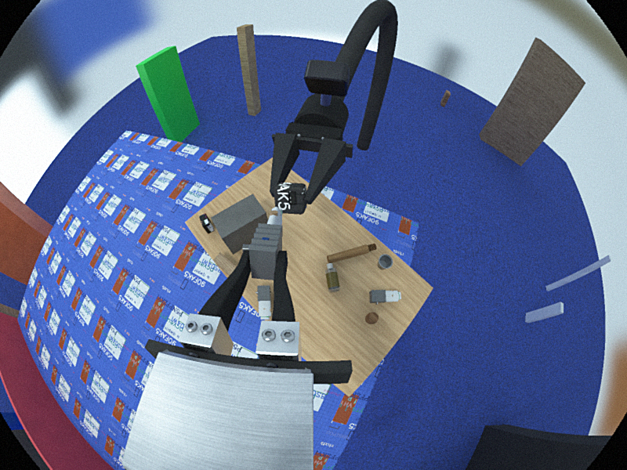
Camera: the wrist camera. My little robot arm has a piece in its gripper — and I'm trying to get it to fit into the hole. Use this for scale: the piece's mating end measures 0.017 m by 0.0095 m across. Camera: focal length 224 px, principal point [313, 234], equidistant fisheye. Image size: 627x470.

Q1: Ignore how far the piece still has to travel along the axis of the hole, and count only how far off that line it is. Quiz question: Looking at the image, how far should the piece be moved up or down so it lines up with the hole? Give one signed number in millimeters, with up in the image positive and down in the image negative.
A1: -6.8 mm
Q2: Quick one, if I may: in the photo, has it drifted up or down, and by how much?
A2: Up, 6.8 mm
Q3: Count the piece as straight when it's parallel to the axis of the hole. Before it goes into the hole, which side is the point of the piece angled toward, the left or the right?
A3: It's angled toward the left.
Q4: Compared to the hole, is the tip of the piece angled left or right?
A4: Left.
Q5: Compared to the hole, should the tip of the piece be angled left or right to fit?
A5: Right.
